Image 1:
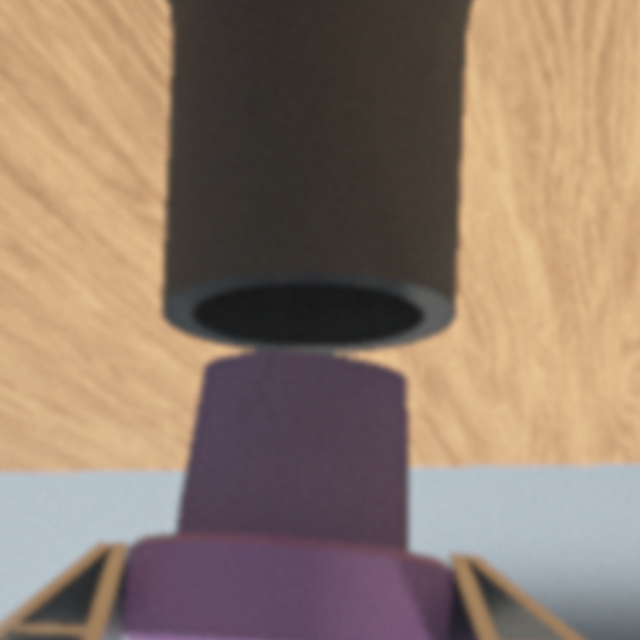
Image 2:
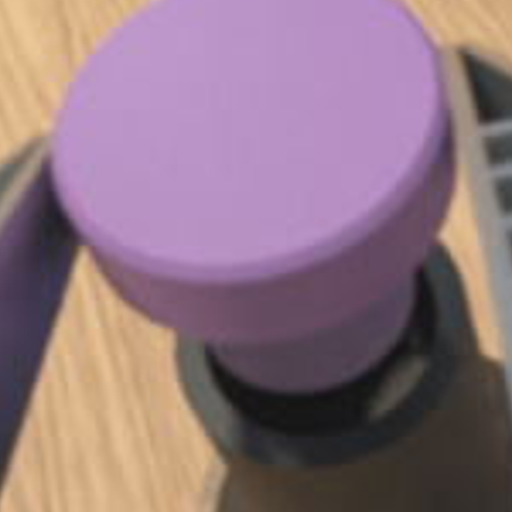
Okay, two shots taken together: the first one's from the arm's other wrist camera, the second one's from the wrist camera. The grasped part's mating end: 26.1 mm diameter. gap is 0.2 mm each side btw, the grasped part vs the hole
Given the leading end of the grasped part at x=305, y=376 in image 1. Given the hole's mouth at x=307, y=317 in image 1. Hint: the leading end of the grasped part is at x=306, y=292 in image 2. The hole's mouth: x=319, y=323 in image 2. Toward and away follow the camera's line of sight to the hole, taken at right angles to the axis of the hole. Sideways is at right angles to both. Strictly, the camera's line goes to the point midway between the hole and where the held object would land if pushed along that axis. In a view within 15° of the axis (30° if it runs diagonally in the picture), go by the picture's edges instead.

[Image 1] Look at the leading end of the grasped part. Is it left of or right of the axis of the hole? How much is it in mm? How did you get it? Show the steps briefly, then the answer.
Leading end at x=305, y=376, hole at x=307, y=317
Gap along the axis ≈ 6.6 mm
Pushed straight in, it lands at x=307, y=317
Its miss has a component of 0.5 px right
Scale that way ≈ 8.88 px/mm
Offset = 0.5 / 8.88 = 0.1 mm
=> 0.1 mm right
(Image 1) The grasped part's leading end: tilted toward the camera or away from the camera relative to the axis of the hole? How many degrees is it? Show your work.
If it were straight, the grasped part would be seen about 77° from end-on
It's seen about 78° from end-on
Its back end leans 78 - 77 = 1° away from the camera, so its leading end points toward the camera
=> 1° toward
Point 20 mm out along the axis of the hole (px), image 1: x=300, y=494
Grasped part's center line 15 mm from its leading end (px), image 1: x=293, y=508
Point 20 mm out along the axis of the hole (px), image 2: x=277, y=222
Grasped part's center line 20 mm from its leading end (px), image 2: x=270, y=179
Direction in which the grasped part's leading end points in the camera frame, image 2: [0.15, 0.69, 0.70]
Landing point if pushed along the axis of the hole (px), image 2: x=319, y=323
